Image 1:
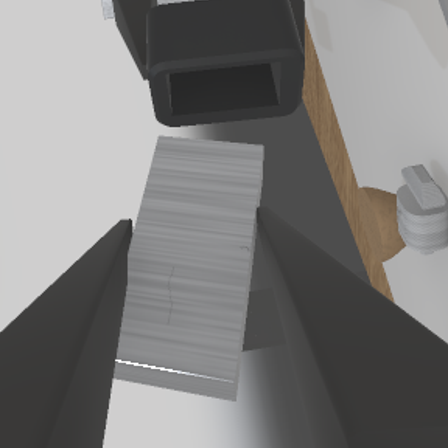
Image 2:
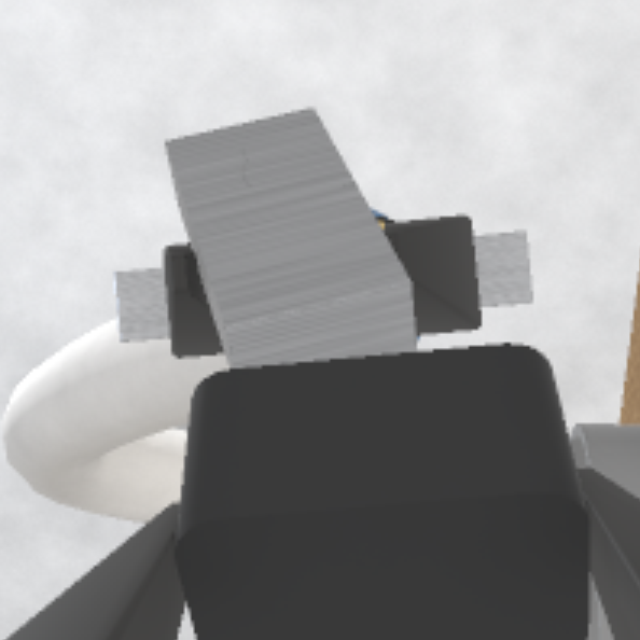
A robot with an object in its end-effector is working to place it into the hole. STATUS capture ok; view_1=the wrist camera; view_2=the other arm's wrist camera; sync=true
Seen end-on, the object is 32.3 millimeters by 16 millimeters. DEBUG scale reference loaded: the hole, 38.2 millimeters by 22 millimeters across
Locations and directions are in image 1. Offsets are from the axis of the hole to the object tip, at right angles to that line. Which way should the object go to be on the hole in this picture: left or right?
right

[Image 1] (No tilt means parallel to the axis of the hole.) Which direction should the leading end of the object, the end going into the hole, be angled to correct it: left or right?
left
